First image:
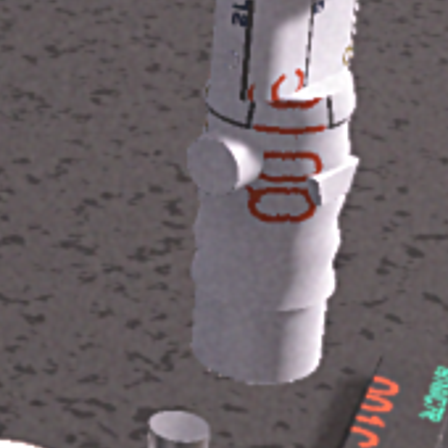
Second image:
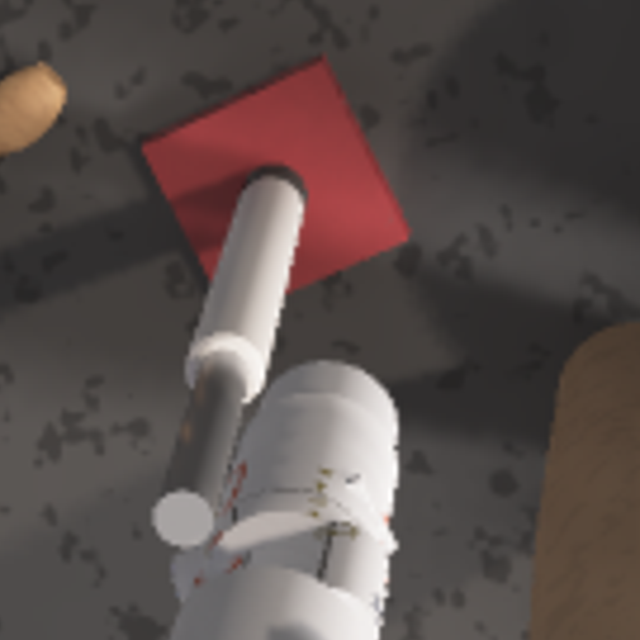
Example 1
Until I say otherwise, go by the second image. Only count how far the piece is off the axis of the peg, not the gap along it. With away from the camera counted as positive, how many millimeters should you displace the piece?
12.8 mm
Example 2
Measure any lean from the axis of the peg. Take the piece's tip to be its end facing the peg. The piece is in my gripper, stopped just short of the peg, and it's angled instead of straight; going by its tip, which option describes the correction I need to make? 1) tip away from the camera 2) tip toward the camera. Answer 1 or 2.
1
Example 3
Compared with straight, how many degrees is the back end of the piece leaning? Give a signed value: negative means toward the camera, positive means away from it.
+2°
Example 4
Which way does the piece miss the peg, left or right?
right
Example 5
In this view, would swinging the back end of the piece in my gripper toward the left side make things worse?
Yes
